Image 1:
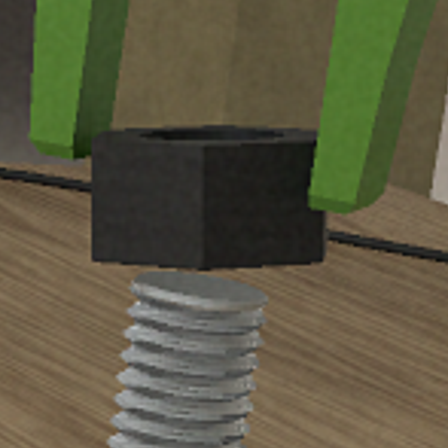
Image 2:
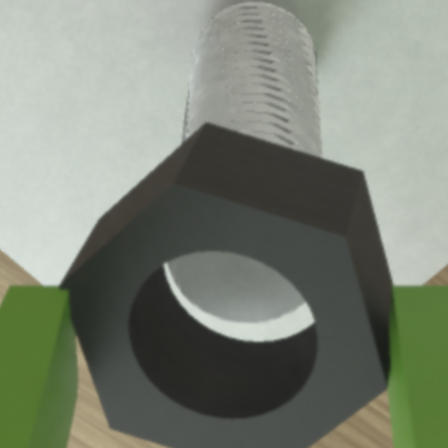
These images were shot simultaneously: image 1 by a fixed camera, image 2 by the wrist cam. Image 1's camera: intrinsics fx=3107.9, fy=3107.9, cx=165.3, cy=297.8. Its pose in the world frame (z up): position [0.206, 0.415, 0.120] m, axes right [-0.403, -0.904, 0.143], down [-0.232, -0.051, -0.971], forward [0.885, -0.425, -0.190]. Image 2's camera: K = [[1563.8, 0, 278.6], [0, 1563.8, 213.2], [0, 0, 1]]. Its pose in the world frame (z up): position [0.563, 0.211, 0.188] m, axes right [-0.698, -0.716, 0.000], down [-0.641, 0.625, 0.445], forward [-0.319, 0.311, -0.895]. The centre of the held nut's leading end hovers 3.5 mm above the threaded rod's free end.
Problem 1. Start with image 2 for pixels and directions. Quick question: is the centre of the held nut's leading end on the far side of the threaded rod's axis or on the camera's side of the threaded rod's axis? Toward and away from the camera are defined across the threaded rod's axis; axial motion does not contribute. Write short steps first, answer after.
Image 2: leading end at (250, 264), threaded rod at (246, 257)
Image 1: leading end at (212, 255), threaded rod at (201, 285)
Let g be the gap along the axis, d the offset away from image 2's camera, and s the offset to the right in image 2
s ≈ 0.3 mm
In image 2 it looks 0.6 mm out along the axis: 0.47 g + 0.88 d = 0.6
In image 1 it looks 3.6 mm out along the axis: 0.98 g - 0.17 d - 0.06 s = 3.6
Solving: g = 3.5 mm, d = -1.2 mm
So: Camera's side

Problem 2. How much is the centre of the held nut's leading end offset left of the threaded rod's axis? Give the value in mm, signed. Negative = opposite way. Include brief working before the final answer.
Leading end at (250, 264), threaded rod at (246, 257)
Gap along the axis ≈ 3.5 mm
Pushed straight on, it lands at (250, 247)
Its miss has a component of 3.5 px right
Scale that way ≈ 10.47 px/mm
Offset = 3.5 / 10.47 = 0.3 mm
So: -0.3

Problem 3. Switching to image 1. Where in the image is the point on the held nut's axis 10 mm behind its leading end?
(211, 166)

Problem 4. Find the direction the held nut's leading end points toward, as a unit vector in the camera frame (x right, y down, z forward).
[0.00, 0.99, 0.13]

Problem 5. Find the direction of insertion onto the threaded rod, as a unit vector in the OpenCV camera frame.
[-0.14, 0.97, 0.19]

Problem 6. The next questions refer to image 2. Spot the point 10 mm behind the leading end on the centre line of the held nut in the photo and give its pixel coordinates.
(230, 316)

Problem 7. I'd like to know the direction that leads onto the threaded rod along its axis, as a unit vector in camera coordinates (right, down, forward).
[0.00, -0.45, 0.90]

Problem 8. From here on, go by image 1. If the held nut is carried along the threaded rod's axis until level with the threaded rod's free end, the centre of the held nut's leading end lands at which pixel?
(207, 285)
